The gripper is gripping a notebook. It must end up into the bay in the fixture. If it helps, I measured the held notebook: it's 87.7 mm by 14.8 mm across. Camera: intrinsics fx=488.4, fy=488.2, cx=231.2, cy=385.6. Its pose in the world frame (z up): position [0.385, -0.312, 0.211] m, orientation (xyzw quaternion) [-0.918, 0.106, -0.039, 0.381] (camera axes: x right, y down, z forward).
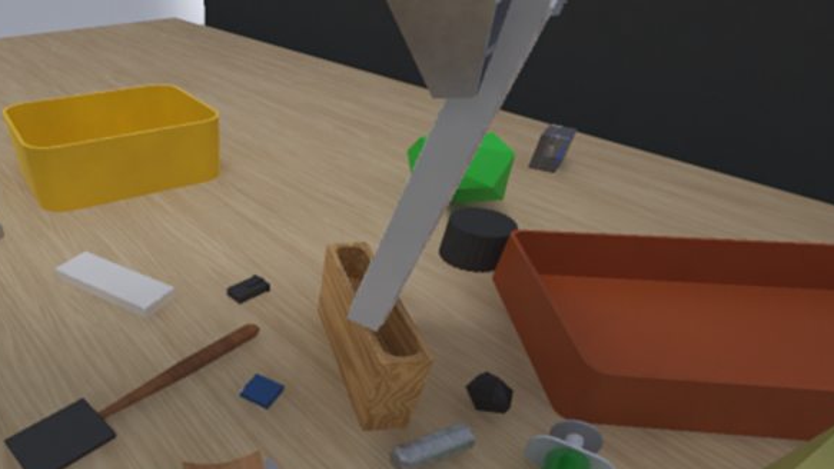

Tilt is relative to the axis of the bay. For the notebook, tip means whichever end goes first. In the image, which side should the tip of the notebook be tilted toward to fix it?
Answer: Right
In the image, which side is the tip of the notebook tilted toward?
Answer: Left
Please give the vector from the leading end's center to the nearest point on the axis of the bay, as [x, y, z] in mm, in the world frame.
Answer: [-6.0, 1.7, 0.0]
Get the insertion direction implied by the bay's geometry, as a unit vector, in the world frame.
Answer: [0.00, 0.00, -1.00]
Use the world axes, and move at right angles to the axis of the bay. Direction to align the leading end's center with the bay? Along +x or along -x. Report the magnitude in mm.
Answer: -x, 6 mm
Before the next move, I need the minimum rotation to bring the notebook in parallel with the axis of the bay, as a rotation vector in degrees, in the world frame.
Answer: [-5, -10, 0]
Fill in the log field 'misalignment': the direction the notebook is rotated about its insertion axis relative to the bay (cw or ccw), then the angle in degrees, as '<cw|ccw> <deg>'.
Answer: cw 34
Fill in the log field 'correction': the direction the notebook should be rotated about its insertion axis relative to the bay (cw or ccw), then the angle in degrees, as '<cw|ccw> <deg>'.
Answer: ccw 34
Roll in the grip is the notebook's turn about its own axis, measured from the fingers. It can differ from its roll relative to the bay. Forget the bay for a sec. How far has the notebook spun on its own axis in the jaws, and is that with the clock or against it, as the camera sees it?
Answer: 6 degrees against the clock
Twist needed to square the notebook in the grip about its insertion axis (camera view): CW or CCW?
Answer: CW
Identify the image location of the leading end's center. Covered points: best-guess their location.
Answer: [390, 276]
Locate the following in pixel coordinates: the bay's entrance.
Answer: [373, 292]
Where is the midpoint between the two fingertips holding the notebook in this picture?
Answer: [505, 49]
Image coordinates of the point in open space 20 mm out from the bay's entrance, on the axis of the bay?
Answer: [381, 254]
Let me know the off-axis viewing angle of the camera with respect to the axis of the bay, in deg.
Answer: 57 degrees
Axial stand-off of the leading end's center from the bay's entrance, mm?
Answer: 9 mm
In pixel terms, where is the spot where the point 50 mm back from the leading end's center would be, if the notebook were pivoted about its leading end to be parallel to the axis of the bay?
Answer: [420, 162]
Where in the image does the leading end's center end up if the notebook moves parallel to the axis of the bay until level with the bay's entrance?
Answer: [386, 293]
